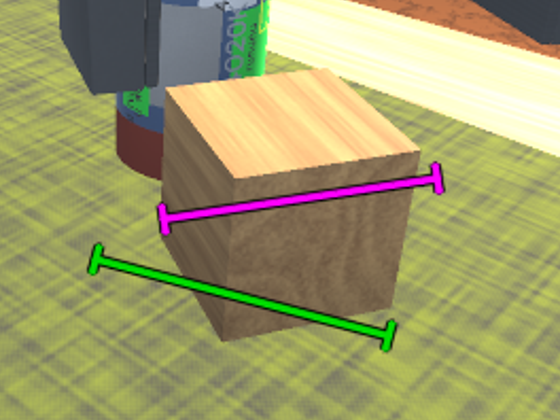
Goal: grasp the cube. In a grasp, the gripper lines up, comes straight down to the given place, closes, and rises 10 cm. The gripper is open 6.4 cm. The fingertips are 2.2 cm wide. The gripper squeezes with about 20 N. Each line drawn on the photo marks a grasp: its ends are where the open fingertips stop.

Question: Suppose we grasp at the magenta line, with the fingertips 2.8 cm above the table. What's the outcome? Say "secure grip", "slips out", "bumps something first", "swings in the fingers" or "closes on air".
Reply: secure grip
